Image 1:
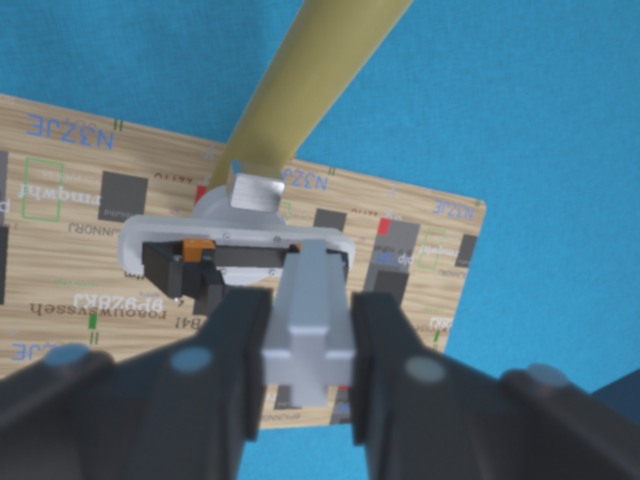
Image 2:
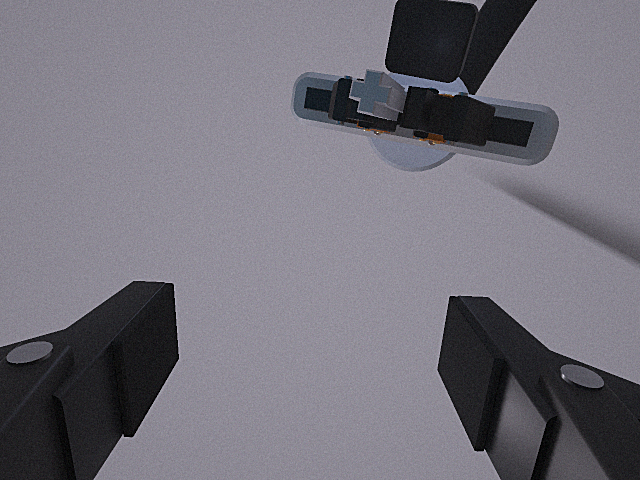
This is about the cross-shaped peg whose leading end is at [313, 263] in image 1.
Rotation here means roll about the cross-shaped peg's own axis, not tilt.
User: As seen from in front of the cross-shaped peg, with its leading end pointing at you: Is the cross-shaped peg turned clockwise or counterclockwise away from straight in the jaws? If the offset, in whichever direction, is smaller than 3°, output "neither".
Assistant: neither
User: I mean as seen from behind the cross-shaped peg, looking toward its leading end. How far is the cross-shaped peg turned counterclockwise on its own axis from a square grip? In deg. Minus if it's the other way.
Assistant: 2
